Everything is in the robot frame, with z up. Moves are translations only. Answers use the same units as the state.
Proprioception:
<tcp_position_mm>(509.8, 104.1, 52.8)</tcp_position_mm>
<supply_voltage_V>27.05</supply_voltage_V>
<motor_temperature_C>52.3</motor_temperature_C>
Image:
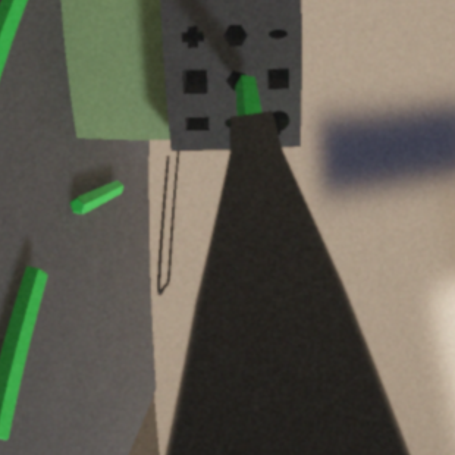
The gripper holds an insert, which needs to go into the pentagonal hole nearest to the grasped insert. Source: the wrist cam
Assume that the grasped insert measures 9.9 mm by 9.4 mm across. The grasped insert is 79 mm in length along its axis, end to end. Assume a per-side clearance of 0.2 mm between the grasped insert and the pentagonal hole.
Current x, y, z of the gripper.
(509.8, 104.1, 52.8)
